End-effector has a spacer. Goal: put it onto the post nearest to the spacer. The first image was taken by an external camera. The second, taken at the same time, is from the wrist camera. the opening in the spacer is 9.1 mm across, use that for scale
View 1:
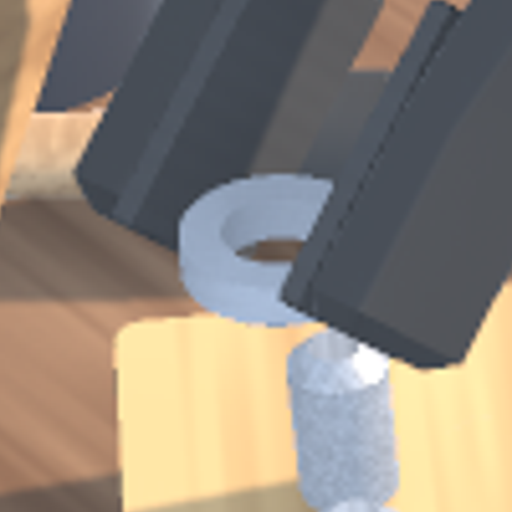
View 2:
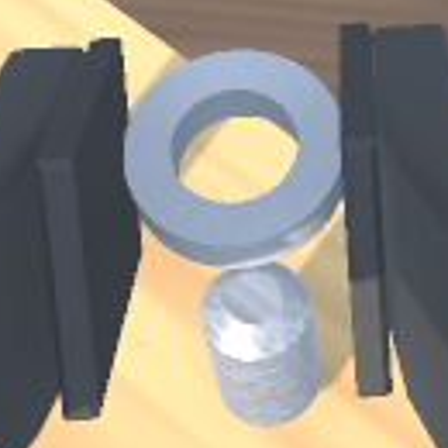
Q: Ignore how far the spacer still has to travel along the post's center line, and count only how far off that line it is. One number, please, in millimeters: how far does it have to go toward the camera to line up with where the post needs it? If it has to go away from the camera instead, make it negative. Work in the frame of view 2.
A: +5 mm

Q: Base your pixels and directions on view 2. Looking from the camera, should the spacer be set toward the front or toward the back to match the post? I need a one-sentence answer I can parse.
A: It should be set toward the front.
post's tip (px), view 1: (334, 344)
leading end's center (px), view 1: (280, 270)
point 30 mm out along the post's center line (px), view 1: (303, 52)
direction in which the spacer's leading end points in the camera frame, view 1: [-0.11, 0.78, 0.62]
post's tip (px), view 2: (252, 297)
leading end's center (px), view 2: (241, 170)
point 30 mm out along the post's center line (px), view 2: (209, 91)
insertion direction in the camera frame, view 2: [-0.04, 0.55, 0.83]
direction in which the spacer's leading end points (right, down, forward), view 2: [-0.02, 0.51, 0.86]
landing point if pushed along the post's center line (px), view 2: (254, 239)
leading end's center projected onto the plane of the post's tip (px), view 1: (292, 373)
